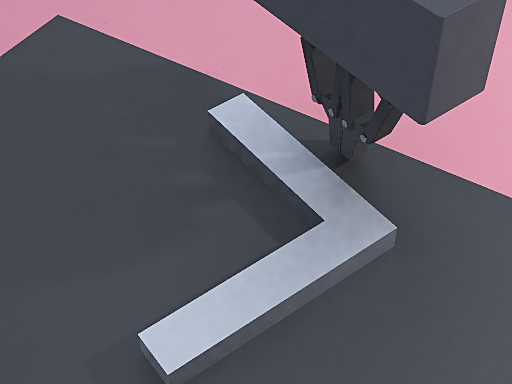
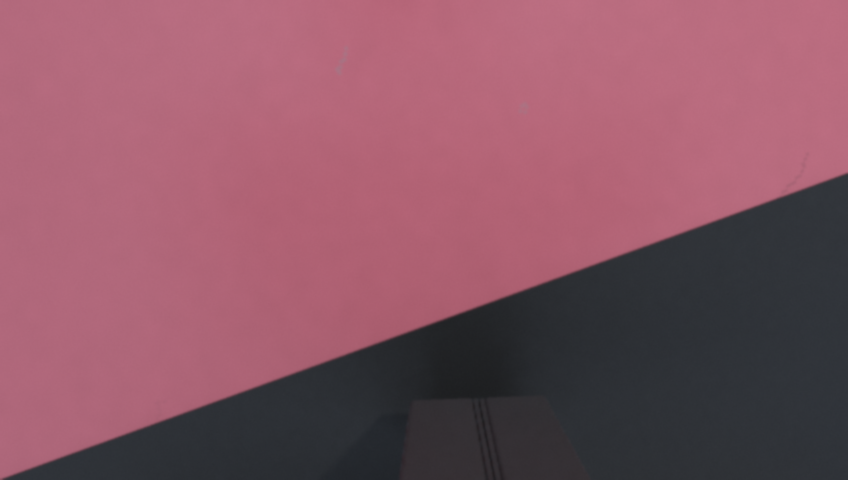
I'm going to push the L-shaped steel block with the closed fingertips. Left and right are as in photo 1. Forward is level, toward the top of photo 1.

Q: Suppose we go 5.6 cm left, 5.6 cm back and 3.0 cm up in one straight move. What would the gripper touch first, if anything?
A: The L-shaped steel block
